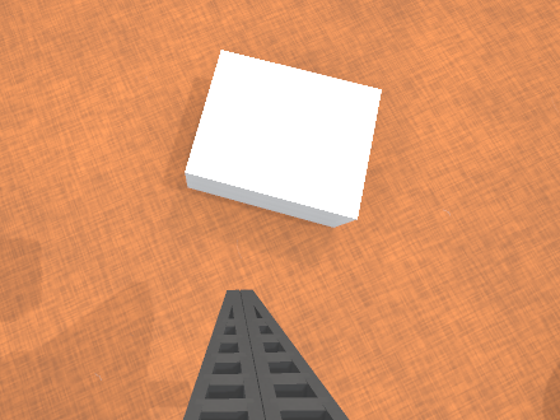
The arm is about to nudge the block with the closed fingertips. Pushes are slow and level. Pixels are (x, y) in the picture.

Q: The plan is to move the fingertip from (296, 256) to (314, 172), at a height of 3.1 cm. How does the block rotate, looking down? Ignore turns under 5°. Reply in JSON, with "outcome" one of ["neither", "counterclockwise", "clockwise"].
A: {"outcome": "counterclockwise"}
